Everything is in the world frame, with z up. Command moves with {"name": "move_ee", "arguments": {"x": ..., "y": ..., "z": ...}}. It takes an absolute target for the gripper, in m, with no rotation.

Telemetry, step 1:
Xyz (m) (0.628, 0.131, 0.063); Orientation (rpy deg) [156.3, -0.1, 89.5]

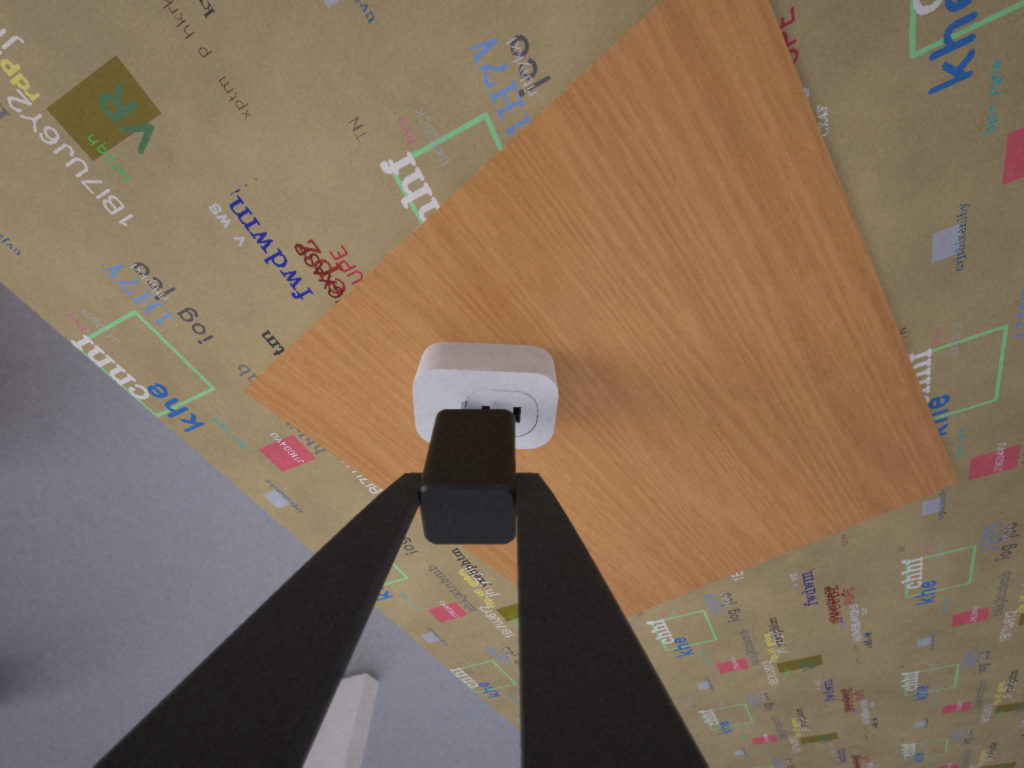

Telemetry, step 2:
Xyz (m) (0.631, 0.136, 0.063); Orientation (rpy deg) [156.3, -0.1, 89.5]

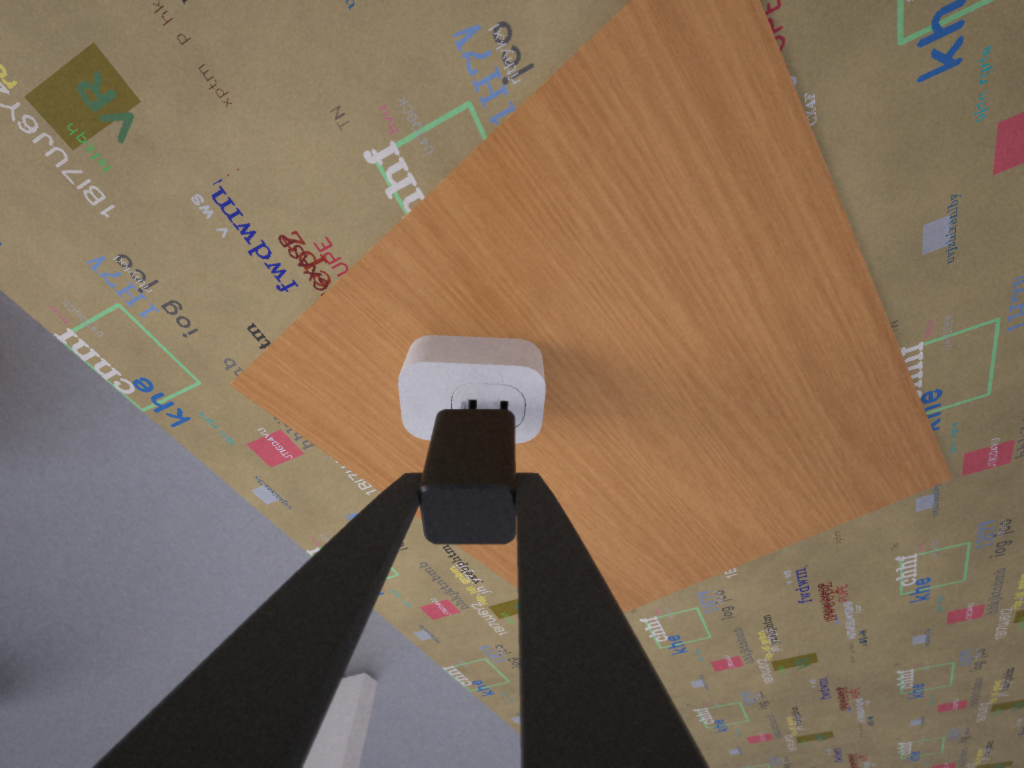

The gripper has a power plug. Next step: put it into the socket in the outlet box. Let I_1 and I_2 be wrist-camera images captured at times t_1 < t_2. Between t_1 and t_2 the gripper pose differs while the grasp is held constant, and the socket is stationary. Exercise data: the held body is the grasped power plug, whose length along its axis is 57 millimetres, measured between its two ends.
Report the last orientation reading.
[156.3, -0.1, 89.5]
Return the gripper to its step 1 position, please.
{"name": "move_ee", "arguments": {"x": 0.628, "y": 0.131, "z": 0.063}}
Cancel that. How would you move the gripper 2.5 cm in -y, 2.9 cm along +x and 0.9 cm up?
{"name": "move_ee", "arguments": {"x": 0.660, "y": 0.111, "z": 0.072}}
